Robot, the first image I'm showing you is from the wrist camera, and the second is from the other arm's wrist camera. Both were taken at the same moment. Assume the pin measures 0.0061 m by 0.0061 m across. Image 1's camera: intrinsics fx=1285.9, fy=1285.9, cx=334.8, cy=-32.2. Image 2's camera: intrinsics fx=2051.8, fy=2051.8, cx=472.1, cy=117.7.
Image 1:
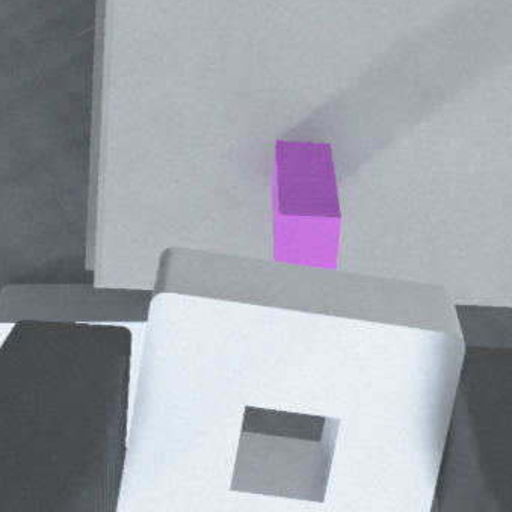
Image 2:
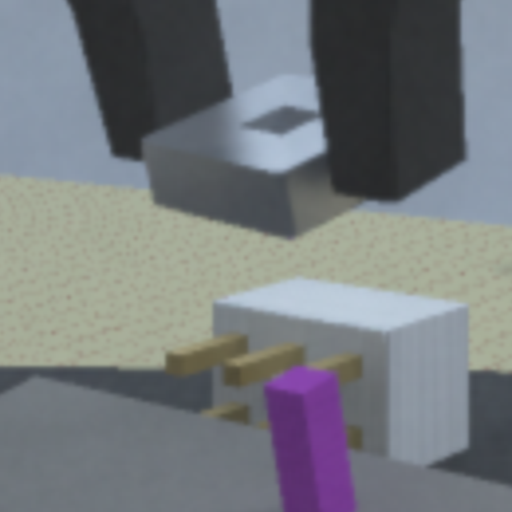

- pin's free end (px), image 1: (307, 244)
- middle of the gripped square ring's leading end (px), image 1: (284, 396)
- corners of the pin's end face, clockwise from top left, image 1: (278, 214), (341, 217), (335, 274), (274, 271)
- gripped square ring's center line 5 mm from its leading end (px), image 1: (284, 432)
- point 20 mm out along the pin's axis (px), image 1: (317, 359)
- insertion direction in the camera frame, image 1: [-0.06, -0.27, 0.96]
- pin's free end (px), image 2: (299, 379)
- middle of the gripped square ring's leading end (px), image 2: (293, 185)
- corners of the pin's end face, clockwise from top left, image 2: (263, 385), (297, 365), (336, 373), (302, 394)
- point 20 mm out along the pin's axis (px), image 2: (275, 219)
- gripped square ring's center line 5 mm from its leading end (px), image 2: (286, 144)
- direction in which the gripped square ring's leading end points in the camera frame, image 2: [0.12, 0.93, 0.34]
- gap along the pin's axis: 24.1 mm
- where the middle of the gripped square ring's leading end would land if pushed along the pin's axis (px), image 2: (322, 380)
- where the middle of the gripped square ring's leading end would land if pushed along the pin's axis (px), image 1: (278, 251)
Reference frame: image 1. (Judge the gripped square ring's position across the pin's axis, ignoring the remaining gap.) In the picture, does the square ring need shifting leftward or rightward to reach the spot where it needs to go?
It needs shifting rightward.
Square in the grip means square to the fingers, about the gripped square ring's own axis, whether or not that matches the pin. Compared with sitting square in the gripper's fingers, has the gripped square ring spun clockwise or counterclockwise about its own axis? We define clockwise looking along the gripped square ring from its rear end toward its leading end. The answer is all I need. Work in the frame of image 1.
clockwise
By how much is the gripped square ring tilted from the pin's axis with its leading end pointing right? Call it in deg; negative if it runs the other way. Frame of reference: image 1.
1
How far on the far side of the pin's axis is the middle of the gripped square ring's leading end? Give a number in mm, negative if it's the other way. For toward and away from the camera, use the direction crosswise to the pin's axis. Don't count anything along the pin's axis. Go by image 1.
0.5
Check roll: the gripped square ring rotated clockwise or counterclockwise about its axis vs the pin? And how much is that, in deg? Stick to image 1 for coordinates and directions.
clockwise, 5°
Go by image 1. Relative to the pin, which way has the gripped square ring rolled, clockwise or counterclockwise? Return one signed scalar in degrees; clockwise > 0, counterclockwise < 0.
5
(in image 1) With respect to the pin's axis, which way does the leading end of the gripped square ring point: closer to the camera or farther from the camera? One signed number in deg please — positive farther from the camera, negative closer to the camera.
3
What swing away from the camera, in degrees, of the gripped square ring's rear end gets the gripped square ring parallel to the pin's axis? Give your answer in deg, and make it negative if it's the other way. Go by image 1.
3
